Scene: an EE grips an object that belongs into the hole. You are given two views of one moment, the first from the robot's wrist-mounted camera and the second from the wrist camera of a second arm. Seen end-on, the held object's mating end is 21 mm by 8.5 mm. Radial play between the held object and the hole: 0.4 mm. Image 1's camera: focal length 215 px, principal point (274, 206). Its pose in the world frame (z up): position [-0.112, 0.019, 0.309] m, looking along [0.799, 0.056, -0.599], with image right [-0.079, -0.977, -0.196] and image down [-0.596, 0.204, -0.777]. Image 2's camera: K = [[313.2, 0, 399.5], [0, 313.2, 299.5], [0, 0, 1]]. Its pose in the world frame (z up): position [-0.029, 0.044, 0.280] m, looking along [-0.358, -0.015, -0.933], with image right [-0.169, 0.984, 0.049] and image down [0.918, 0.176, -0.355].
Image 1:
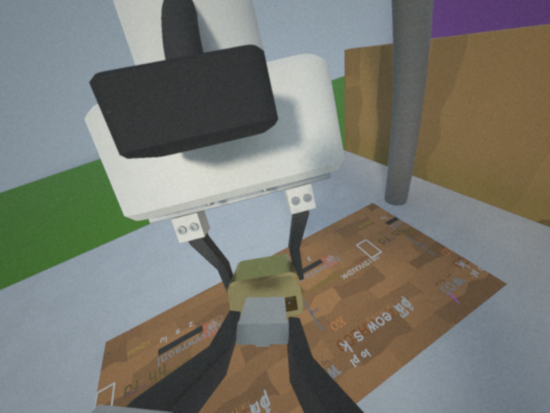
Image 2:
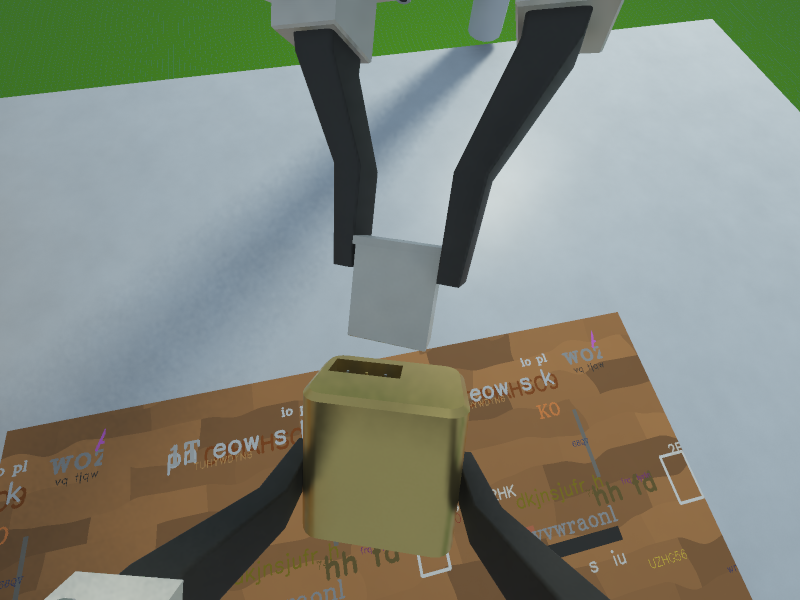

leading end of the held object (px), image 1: (265, 304)
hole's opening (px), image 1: (279, 305)
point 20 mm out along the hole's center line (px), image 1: (282, 324)
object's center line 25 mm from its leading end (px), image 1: (262, 332)
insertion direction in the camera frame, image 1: [-0.05, -0.04, 1.00]
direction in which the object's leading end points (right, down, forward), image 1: [0.01, -0.03, 1.00]
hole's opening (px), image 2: (366, 368)
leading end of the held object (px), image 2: (389, 338)
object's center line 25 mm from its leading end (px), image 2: (401, 245)
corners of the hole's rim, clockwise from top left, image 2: (337, 358), (403, 365), (400, 378), (328, 370)
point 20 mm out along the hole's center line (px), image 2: (370, 305)
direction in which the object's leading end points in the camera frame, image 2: [-0.12, 0.96, 0.24]
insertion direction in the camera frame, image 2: [-0.07, 0.97, 0.22]
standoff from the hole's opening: 13.8 mm
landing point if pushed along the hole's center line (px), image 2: (386, 384)
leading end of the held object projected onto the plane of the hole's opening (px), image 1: (265, 293)

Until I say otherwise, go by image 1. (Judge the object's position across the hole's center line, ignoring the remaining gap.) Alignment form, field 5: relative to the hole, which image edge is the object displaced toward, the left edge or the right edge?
Left edge

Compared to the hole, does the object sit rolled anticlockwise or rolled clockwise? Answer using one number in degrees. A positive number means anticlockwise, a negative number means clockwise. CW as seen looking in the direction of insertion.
-8

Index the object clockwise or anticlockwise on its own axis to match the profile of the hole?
anticlockwise

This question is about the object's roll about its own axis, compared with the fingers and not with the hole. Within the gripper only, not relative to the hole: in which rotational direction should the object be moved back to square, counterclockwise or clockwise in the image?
Clockwise

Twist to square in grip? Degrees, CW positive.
+7°

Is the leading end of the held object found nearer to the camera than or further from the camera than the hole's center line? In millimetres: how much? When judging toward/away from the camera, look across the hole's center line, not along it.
nearer, 8.8 mm

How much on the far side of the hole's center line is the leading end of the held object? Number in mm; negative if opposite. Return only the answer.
-8.8
